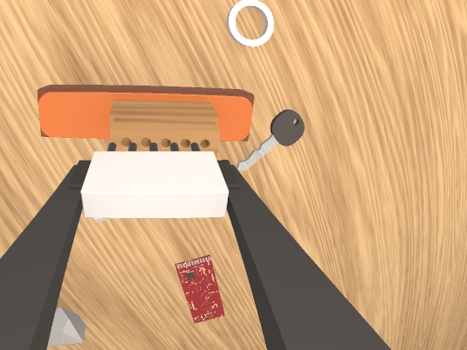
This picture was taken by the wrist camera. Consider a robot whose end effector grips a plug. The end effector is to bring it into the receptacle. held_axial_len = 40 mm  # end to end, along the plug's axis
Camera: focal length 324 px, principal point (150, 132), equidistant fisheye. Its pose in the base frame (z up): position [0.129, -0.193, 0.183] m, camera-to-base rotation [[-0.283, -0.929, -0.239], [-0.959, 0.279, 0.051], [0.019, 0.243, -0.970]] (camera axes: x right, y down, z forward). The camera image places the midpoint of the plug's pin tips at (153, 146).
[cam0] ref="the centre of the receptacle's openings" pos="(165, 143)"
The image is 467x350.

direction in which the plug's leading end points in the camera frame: [0.00, -0.38, 0.92]
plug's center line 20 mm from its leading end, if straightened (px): (155, 171)
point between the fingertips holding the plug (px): (154, 169)
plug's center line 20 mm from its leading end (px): (154, 171)

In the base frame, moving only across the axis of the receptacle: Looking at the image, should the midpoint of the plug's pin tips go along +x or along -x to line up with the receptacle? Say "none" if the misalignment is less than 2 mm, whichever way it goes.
-x

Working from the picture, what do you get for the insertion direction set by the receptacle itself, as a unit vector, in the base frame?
[0.13, -0.04, -0.99]

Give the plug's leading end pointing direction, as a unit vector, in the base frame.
[0.14, -0.06, -0.99]

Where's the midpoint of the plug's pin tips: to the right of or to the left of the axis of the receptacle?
left

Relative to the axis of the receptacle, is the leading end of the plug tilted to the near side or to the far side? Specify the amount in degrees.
0.4° to the near side

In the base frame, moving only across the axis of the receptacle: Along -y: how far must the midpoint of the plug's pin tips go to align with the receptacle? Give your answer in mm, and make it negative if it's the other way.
+4

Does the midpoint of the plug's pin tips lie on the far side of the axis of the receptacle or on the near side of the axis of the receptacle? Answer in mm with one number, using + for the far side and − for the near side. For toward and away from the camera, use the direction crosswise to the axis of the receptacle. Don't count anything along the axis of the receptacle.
-2
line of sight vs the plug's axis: 24.9°
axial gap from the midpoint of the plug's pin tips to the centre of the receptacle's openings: 5 mm
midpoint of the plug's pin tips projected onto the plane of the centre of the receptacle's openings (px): (153, 141)
